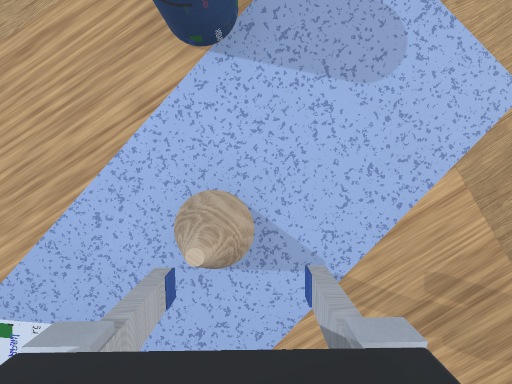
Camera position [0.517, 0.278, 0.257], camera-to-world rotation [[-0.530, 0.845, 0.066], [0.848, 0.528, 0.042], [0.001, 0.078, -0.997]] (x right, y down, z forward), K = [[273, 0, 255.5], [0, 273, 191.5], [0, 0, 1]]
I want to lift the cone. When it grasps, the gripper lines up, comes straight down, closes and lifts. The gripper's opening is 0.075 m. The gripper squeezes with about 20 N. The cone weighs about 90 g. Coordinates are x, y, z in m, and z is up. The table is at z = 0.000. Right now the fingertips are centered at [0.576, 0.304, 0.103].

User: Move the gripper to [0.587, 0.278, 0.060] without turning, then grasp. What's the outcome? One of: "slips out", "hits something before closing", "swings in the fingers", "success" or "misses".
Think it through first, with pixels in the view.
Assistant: Open fingertips: [154, 252] and [256, 250]
Their height above the table: 0.060 m
Way in: clear.
The fingers overlap it by 0.023 m from their tips.
Width at the pads: 0.029 m
Once gripped, the pads press on it about 20° from head-on.
Weight: about 90 g
Center of mass: [209, 235], 0.002 m horizontally from the middle of where it's gripped
The pads can hold that.
Answer: success

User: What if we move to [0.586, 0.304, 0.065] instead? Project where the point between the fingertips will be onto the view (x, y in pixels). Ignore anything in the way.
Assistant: [235, 271]

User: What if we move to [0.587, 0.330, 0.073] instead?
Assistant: [266, 295]

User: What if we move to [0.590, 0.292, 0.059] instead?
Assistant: [219, 263]

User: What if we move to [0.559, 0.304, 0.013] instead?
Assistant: [256, 225]

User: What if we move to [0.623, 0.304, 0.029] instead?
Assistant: [216, 291]

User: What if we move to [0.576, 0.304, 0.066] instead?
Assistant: [243, 260]

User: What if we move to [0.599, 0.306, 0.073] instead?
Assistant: [227, 292]

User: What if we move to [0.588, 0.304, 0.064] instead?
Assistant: [234, 273]
